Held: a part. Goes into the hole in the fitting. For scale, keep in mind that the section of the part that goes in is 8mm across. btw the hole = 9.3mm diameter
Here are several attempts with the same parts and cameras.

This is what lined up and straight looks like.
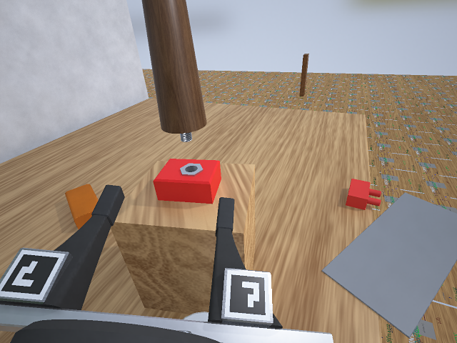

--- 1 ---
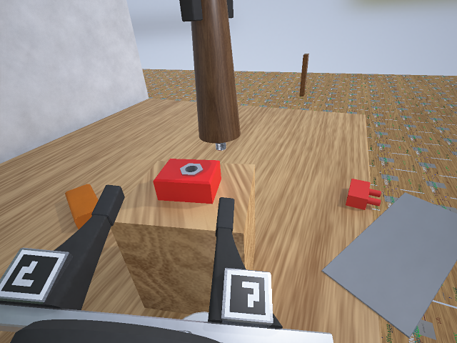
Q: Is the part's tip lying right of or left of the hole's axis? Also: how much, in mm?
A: 23.8 mm right
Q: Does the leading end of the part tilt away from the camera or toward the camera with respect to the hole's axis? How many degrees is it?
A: 2° toward
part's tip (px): [221, 148]

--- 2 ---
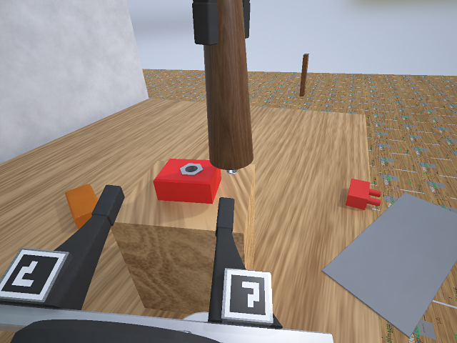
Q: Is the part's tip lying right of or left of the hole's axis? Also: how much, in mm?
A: 29.3 mm right
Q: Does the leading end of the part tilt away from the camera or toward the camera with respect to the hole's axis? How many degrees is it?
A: 3° away
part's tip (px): [232, 171]

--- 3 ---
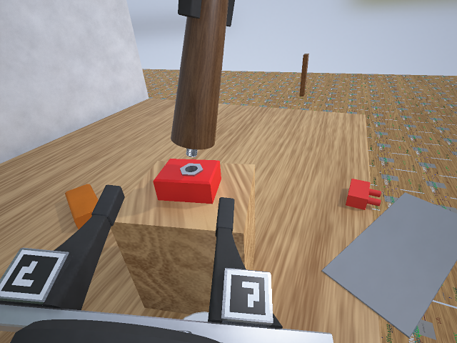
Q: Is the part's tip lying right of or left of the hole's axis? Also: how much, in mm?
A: 1.6 mm right
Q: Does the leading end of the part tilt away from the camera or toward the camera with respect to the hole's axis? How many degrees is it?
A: 1° toward
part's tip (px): [191, 154]
